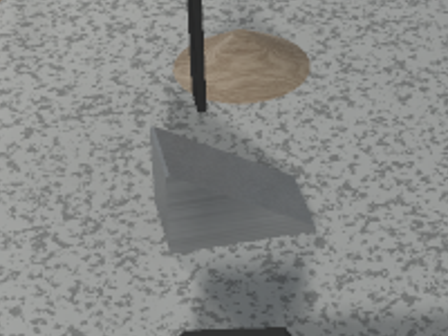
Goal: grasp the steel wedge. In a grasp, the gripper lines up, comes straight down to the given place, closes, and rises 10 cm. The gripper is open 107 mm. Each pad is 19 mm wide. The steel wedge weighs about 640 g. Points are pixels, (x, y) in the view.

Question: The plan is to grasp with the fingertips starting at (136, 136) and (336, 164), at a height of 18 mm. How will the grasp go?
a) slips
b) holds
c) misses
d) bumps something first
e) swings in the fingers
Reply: a
